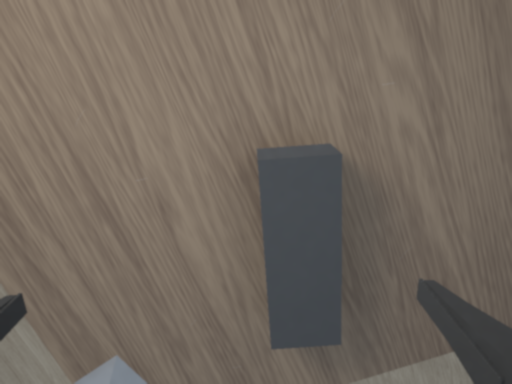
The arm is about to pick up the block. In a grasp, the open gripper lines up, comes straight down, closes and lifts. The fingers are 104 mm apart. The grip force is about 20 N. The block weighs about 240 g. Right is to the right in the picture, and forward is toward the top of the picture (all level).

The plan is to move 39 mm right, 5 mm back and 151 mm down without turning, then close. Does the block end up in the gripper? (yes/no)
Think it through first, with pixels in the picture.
Open fingertips: [220, 171] and [376, 165]
Their height above the table: 18 mm
Way in: clear.
The fingers overlap it by 16 mm from their tips.
Width at the pads: 51 mm
Once gripped, the pads press on it head-on.
Weight: about 240 g
Center of mass: [300, 249], 61 mm horizontally from the middle of where it's gripped
The pads can hold that.
Answer: yes

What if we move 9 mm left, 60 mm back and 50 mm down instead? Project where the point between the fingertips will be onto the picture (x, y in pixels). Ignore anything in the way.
[214, 343]

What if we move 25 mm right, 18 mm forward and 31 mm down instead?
[300, 194]
